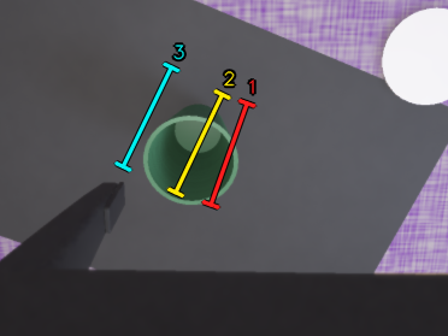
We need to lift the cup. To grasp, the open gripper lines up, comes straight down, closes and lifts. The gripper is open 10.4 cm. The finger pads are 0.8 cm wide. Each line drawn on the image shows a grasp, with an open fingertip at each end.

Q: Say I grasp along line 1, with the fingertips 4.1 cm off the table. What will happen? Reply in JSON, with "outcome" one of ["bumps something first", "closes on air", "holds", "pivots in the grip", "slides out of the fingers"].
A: {"outcome": "slides out of the fingers"}
